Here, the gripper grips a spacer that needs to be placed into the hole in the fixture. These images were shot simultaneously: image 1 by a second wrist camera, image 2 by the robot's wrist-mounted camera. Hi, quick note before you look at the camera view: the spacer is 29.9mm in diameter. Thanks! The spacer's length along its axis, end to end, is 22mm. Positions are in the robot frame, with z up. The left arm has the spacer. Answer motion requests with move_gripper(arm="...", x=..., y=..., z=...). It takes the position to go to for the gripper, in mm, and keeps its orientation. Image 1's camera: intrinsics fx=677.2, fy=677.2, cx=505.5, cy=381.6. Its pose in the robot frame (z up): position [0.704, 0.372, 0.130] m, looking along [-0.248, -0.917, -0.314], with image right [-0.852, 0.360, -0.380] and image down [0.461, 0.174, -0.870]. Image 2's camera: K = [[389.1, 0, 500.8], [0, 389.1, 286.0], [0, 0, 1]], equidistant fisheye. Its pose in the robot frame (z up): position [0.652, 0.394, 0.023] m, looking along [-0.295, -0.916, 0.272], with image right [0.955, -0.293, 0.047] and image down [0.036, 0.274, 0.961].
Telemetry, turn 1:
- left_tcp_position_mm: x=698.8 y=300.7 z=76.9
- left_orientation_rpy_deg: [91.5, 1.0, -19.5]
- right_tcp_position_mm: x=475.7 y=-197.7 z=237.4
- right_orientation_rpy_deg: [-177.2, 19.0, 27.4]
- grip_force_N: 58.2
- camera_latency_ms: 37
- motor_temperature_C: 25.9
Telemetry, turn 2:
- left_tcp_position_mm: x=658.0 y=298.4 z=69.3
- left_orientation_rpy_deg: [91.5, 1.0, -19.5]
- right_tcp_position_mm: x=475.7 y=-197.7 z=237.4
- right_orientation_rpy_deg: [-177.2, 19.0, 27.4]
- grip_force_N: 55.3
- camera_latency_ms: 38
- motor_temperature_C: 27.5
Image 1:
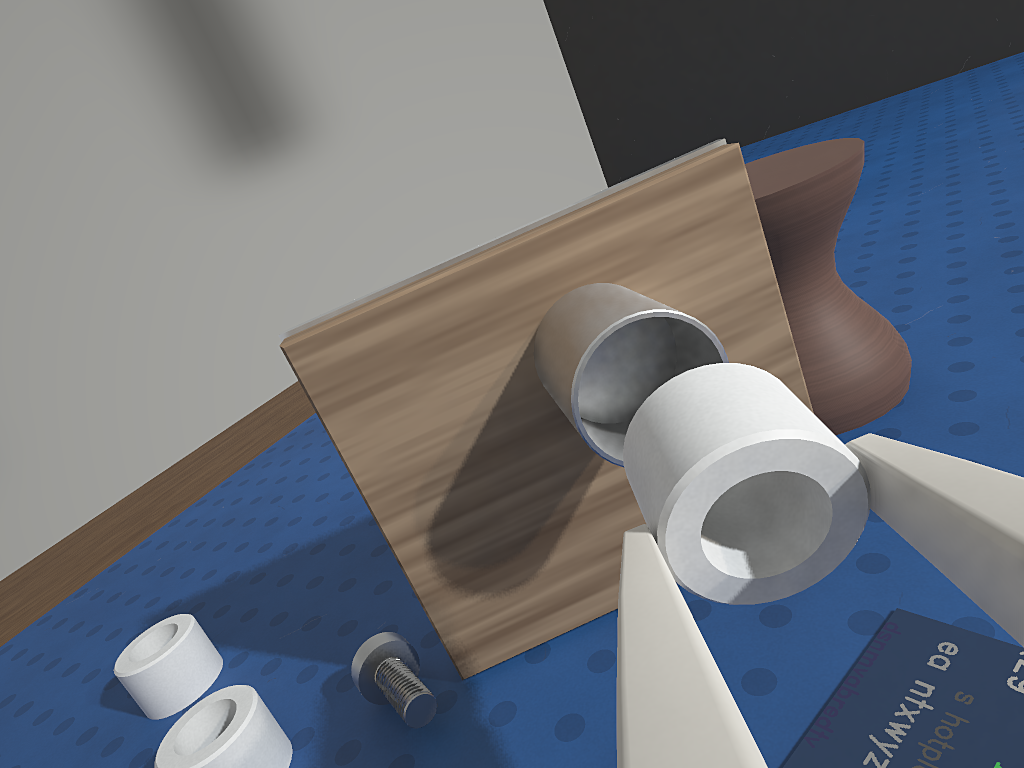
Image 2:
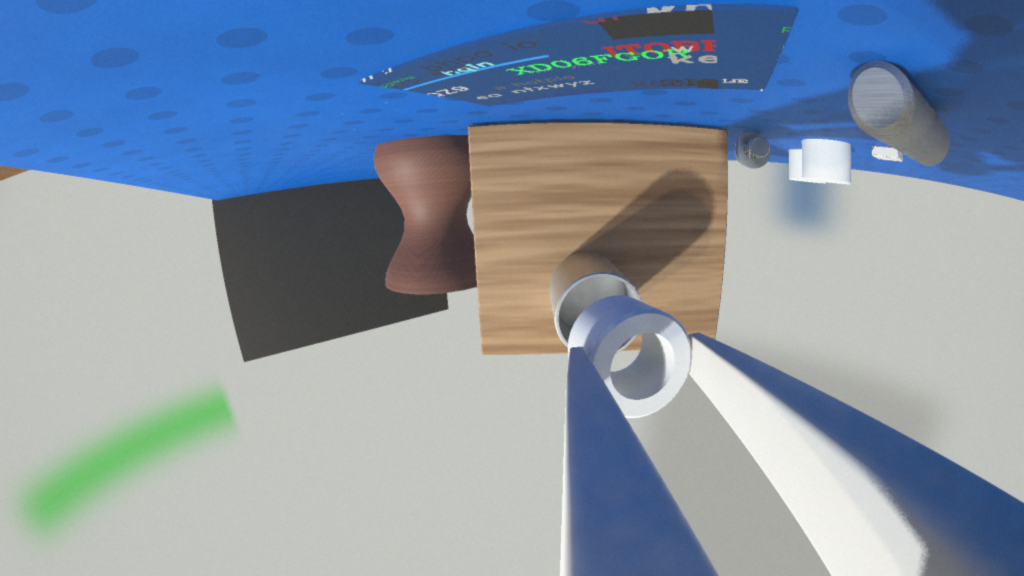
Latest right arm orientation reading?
[-177.2, 19.0, 27.4]
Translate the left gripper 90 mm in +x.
move_gripper(arm="left", x=748.0, y=298.4, z=69.3)
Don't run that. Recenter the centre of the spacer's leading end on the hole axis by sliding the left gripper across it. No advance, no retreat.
move_gripper(arm="left", x=657.9, y=298.4, z=70.5)
